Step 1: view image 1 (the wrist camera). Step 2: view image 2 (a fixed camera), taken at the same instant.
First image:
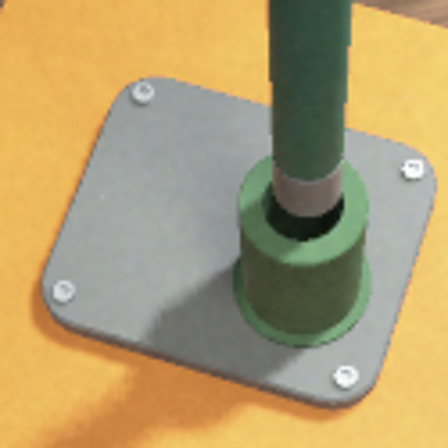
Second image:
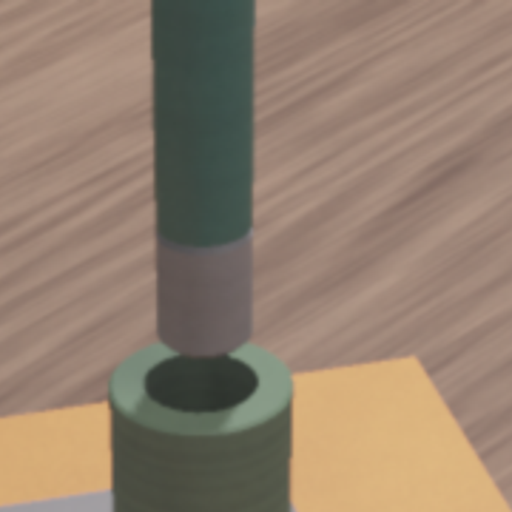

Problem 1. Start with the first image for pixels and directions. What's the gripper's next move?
It's lined up and straight, so slide it straight in.
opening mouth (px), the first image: (303,204)
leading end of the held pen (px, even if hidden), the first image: (307,189)
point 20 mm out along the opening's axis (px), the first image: (303,149)
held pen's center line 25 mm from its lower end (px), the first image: (308,115)
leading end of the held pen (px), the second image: (204,338)
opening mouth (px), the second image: (200,382)
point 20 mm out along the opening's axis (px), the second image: (200,223)
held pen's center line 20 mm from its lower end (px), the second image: (203,176)
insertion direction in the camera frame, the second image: [0.04, 0.75, 0.66]
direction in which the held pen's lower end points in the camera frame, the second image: [0.04, 0.75, 0.66]
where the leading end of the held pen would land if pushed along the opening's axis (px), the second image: (204,379)
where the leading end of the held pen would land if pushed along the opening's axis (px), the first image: (307,203)
